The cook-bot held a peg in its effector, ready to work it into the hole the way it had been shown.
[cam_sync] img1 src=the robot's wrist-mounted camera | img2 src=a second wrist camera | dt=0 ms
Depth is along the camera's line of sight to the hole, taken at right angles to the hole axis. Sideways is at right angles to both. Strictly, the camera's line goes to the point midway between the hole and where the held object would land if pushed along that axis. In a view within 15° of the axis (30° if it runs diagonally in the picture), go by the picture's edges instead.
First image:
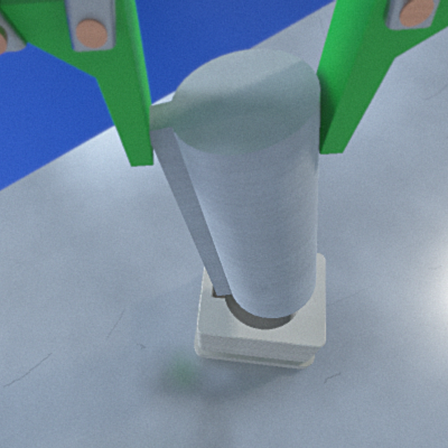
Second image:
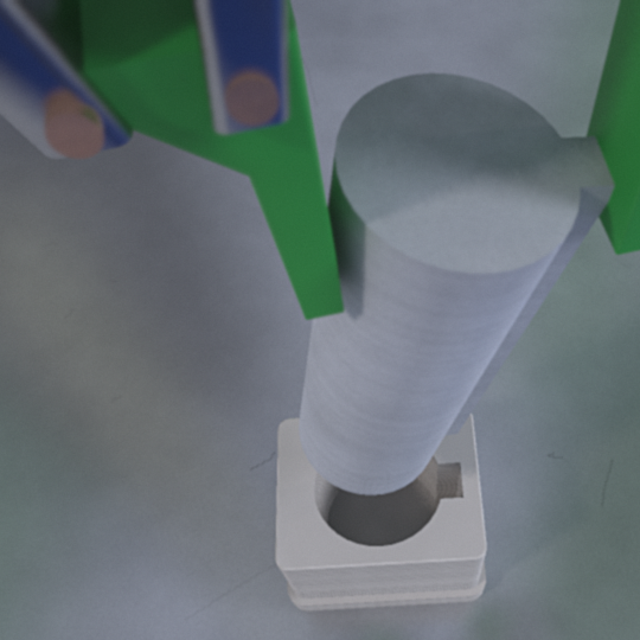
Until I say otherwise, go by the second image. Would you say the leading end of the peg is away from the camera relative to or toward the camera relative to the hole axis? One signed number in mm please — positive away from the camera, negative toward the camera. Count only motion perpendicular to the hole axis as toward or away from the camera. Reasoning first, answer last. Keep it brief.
The second image: bottom at (367, 429), hole at (377, 484)
The first image: bottom at (271, 278), hole at (263, 291)
Let g be the gap along the axis, d the offset away from the second image's camera, and s the offset to the right in the second image
s ≈ -0.3 mm
In the second image it looks 12.7 mm out along the axis: 0.39 g + 0.92 d = 12.7
In the first image it looks 5.6 mm out along the axis: 0.37 g - 0.88 d - 0.3 s = 5.6
Solving: g = 23.8 mm, d = 3.7 mm
So: 3.7

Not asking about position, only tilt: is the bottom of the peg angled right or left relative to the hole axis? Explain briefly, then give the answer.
Bottom at (367, 429)
50 mm back along its center line: (410, 309)
If it were straight, that would be at (346, 292)
The difference has a component of 60.7 px right
At about 6.06 px/mm, that's 60.7 / 6.06 = 10.0 mm
Its top leans asin(10.0 / 50) = 12° that way, so its bottom points left
So: Left

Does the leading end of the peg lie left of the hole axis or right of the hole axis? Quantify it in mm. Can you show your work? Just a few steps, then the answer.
Bottom at (367, 429), hole at (377, 484)
Gap along the axis ≈ 23.7 mm
Pushed straight in, it lands at (374, 471)
Its miss has a component of 1.3 px left
Scale that way ≈ 3.9 px/mm
Offset = 1.3 / 3.9 = 0.3 mm
So: Left, 0.3 mm

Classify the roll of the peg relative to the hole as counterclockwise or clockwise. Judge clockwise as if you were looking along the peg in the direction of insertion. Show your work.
Across its bottom, its midline runs from (288, 440) to (443, 419)
Matched to the hole, that would run from (287, 427) to (445, 431)
So it's rolled about 10° counterclockwise
So: Counterclockwise

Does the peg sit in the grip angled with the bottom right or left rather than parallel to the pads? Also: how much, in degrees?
Left, 11°

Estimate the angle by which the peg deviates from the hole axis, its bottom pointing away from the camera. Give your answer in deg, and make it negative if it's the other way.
5

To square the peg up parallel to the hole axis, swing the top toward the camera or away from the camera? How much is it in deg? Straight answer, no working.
Away, 5°
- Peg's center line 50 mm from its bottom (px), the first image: (257, 193)
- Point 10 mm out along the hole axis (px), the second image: (375, 468)
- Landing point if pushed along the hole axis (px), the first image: (264, 300)

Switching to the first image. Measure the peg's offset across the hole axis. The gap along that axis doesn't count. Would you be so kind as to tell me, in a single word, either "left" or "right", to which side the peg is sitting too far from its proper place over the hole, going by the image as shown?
right
